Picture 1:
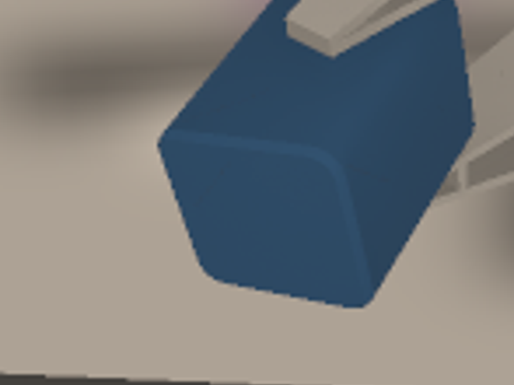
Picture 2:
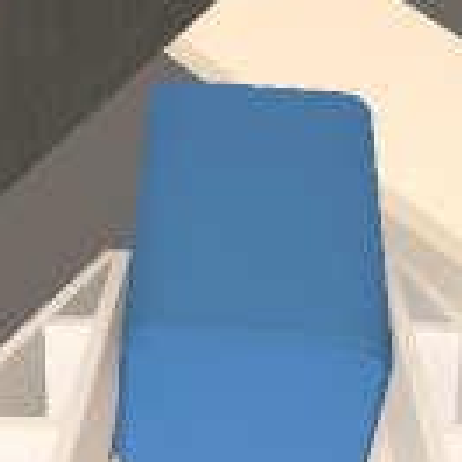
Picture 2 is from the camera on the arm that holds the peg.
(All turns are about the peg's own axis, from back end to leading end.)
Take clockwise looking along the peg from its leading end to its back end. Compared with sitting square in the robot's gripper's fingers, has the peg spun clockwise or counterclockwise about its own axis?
Counterclockwise
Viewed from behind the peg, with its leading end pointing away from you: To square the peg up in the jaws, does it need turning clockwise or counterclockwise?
Counterclockwise
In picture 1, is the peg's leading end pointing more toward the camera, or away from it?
Toward
